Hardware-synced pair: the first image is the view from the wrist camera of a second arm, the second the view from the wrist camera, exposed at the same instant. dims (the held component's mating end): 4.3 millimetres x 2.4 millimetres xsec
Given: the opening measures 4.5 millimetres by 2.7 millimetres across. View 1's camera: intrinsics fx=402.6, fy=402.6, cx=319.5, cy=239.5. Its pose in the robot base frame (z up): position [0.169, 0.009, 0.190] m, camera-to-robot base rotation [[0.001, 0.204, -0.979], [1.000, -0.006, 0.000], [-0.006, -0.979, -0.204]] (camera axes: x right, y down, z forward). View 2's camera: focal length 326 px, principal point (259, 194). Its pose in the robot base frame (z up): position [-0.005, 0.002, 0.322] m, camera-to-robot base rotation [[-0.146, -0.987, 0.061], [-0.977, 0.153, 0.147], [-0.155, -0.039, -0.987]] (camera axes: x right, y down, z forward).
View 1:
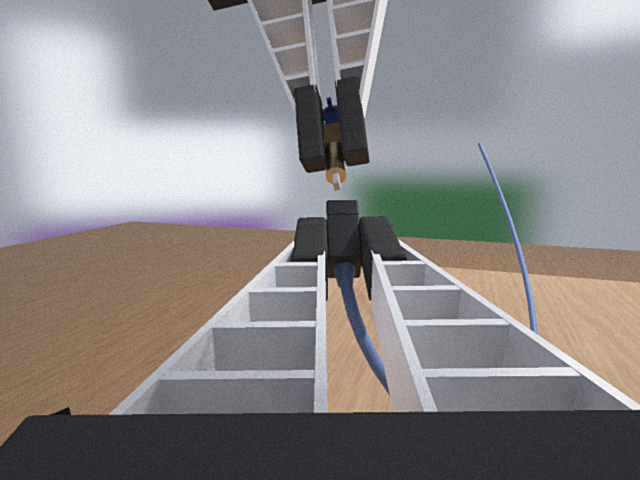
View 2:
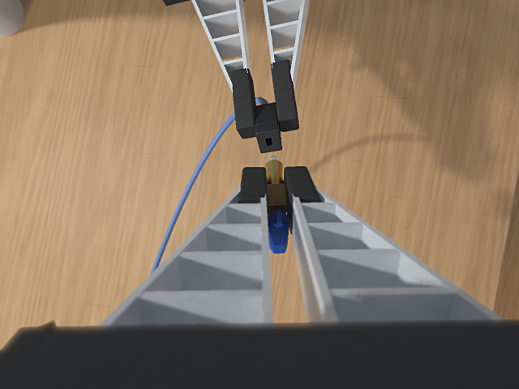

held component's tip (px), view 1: (336, 186)
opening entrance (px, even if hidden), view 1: (341, 211)
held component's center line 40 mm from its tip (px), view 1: (333, 121)
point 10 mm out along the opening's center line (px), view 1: (340, 191)
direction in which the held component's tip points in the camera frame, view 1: [0.01, 0.79, -0.61]
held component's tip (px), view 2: (273, 159)
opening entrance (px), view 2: (269, 142)
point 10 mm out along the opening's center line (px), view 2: (269, 155)
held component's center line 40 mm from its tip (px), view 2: (278, 231)
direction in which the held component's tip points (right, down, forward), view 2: [-0.02, -0.73, 0.69]
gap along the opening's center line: 12.5 mm
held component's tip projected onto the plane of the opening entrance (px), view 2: (272, 141)
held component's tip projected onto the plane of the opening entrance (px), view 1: (337, 211)
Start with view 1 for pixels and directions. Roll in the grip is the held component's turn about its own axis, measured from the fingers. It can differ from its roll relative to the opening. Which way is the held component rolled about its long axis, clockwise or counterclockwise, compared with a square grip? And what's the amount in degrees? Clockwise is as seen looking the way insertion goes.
Hard to tell from this view: probably between 9° clockwise and 21° counterclockwise. A closer look or another angle would help.
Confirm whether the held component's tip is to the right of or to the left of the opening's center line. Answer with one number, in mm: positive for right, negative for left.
-1.4
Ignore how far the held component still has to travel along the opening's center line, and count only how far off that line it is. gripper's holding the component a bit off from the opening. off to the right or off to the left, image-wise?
to the left
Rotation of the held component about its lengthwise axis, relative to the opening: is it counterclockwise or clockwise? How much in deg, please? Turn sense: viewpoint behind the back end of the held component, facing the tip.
Can't tell exactly from this view: probably between 19° clockwise and 10° counterclockwise. A closer look or another angle would help.
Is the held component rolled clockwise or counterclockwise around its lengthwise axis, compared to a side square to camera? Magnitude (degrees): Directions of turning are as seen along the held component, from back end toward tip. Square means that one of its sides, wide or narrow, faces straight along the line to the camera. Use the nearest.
Unclear from this view: probably between 22° clockwise and 7° counterclockwise. A closer look or another angle would help.
